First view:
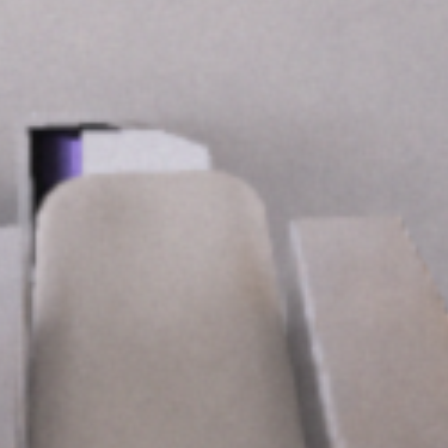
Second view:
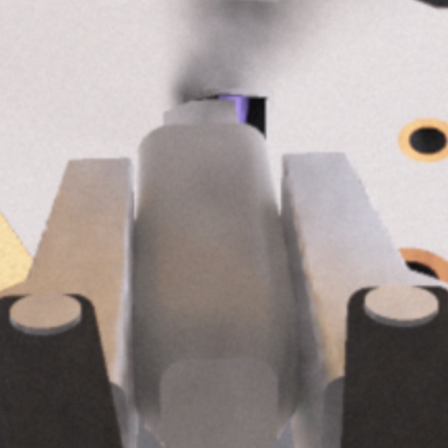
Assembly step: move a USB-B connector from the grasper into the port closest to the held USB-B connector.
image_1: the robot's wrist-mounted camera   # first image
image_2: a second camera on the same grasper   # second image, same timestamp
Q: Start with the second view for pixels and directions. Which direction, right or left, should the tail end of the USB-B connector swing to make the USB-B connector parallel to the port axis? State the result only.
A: Left

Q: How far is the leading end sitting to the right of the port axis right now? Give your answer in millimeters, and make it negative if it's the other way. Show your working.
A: Leading end at (199, 135), port at (228, 125)
Gap along the axis ≈ 1.9 mm
Pushed straight in, it lands at (202, 123)
Its miss has a component of 26.4 px left
Scale that way ≈ 9.69 px/mm
Offset = 26.4 / 9.69 = 2.7 mm
Answer: -2.7

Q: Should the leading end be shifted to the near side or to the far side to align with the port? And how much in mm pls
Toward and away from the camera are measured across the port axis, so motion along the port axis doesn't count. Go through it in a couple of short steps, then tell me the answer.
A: Leading end at (199, 135), port at (228, 125)
Gap along the axis ≈ 1.9 mm
Pushed straight in, it lands at (202, 123)
Its miss has a component of 3.9 px to the far side
Scale that way ≈ 7.28 px/mm
Offset = 3.9 / 7.28 = 0.5 mm
Answer: Near side, 0.5 mm

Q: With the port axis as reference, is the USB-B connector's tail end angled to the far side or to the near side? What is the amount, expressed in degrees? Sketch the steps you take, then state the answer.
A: If it were straight, the USB-B connector would be seen about 42° from end-on
It's seen about 23° from end-on
Its tail end leans 42 - 23 = 19° to the near side, so its leading end points to the far side
Answer: Near side, 19°
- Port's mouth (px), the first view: (93, 194)
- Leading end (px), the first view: (145, 192)
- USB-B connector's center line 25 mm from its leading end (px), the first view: (159, 387)
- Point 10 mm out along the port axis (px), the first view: (125, 206)
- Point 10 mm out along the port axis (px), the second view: (215, 191)
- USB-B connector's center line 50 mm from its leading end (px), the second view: (218, 402)
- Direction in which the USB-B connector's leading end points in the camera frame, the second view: [0.02, -0.48, 0.87]
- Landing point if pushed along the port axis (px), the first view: (139, 190)

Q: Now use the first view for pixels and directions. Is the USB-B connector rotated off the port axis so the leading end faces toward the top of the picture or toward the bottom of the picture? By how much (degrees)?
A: Up, 19°

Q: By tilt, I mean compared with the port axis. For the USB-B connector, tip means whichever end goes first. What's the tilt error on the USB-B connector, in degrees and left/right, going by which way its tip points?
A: 9° right

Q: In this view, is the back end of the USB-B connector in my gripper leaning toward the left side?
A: Yes
